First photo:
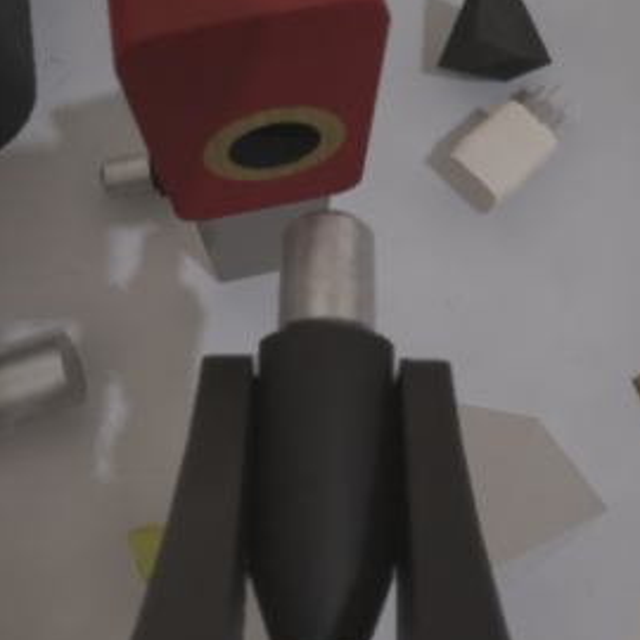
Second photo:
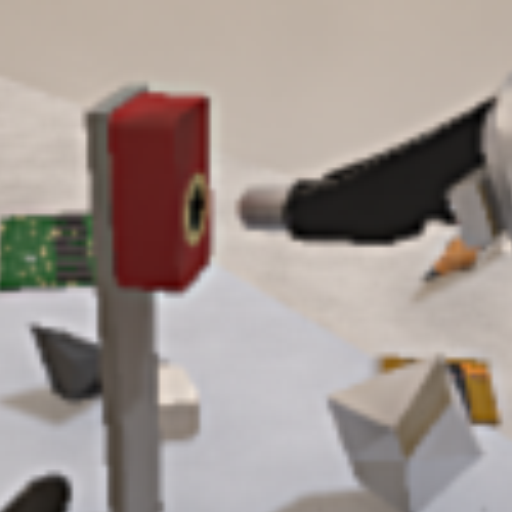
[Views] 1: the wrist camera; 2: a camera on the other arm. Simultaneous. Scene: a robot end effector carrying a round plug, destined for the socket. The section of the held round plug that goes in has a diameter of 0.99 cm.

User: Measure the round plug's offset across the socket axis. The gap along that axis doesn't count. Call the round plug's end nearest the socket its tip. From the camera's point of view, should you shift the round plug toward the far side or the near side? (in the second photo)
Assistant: The near side

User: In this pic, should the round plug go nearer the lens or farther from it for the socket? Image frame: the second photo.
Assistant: Nearer

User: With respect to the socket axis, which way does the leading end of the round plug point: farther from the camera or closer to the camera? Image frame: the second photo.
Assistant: Farther

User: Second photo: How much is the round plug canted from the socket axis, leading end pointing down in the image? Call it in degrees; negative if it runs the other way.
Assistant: +3
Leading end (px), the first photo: (328, 225)
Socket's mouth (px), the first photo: (274, 146)
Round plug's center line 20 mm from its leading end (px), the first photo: (325, 407)
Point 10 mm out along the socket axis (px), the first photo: (292, 227)
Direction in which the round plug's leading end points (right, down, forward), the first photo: [0.02, -0.94, 0.35]
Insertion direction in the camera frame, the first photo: [-0.21, -0.95, 0.22]
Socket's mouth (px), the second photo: (196, 209)
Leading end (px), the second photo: (245, 208)
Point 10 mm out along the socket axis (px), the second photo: (238, 213)
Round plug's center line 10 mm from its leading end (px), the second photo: (283, 210)
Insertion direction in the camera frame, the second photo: [-0.95, -0.14, 0.28]
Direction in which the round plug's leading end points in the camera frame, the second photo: [-0.84, -0.14, 0.53]
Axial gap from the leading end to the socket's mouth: 1.1 cm
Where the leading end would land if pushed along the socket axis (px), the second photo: (201, 204)
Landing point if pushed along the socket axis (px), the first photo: (307, 140)
